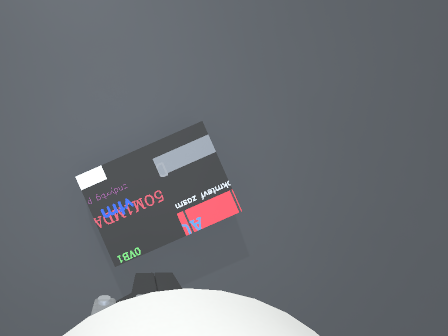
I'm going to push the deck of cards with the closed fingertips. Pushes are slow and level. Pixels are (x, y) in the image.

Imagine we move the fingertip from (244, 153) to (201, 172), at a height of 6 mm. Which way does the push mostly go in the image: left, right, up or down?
left

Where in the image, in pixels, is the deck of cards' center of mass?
(157, 192)

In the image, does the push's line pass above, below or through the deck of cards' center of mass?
Through it

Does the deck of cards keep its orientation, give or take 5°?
Yes.
